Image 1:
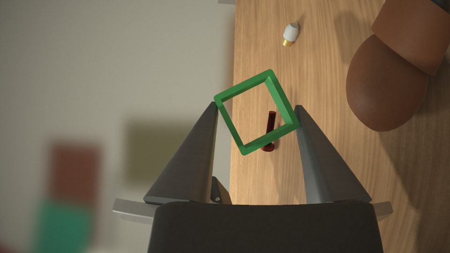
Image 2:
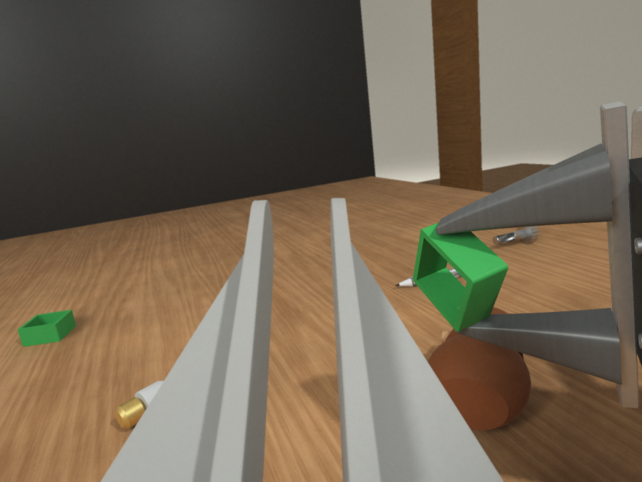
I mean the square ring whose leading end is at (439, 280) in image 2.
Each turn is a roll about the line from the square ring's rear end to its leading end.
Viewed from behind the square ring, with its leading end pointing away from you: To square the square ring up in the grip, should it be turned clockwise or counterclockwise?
clockwise
